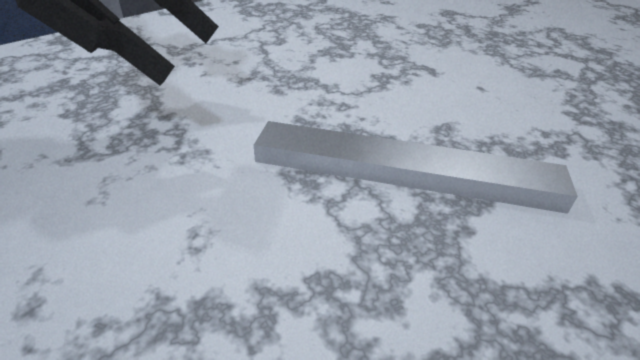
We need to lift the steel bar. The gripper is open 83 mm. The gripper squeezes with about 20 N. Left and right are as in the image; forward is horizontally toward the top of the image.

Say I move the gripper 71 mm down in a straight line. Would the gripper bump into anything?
Yes.
